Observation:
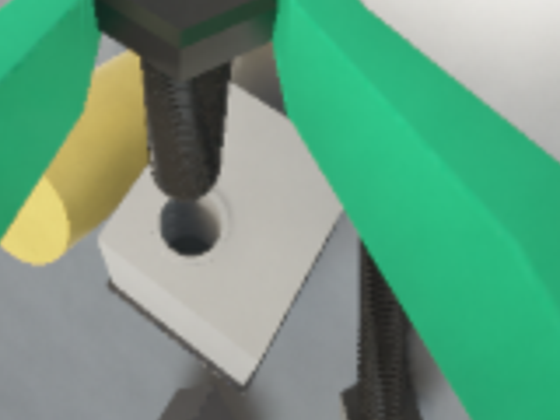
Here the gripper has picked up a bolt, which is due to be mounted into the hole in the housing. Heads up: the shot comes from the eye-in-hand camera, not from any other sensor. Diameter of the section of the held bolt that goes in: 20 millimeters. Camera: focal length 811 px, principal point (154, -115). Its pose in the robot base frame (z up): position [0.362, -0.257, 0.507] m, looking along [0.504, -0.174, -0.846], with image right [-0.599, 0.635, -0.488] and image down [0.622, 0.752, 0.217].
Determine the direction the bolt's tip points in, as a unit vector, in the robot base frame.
[0.76, 0.34, -0.55]

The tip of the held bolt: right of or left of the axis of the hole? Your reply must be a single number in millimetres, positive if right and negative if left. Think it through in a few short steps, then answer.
Tip at (184, 166), hole at (190, 223)
Gap along the axis ≈ 63.1 mm
Pushed straight in, it lands at (184, 223)
Its miss has a component of 6.0 px left
Scale that way ≈ 2.93 px/mm
Offset = 6.0 / 2.93 = 2.0 mm
Final answer: -2.0

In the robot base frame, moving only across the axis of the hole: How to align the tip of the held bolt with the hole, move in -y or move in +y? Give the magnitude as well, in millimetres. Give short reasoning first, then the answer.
Move right ≈ 2.1 mm, along [-0.62, 0.63, -0.47]
Move down in the image ≈ 0.0 mm, along [0.21, 0.71, 0.67]
y: 2.1 × 0.63 + 0.0 × 0.71 = 1.3 mm
Final answer: +y, 1.3 mm

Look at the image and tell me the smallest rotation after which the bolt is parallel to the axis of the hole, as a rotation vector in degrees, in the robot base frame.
[-1, 1, -1]
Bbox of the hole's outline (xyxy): [158, 190, 221, 257]
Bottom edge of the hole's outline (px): (191, 257)
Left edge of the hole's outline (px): (158, 223)
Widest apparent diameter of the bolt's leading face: 66 px
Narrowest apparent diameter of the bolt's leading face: 64 px
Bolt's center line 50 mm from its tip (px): (185, 93)
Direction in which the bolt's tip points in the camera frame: [0.03, 0.61, 0.79]
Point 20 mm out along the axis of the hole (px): (190, 207)
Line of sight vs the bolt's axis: 19 degrees
